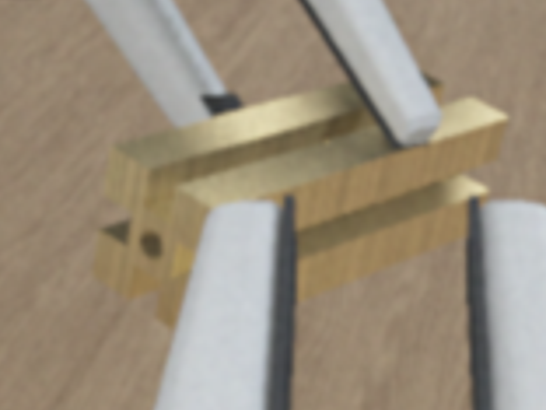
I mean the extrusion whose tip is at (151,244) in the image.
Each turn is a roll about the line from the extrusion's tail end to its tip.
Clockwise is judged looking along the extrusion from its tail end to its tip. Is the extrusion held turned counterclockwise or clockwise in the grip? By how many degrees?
Clockwise, 26.3°
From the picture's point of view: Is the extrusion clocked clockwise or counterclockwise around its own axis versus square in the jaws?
Counterclockwise
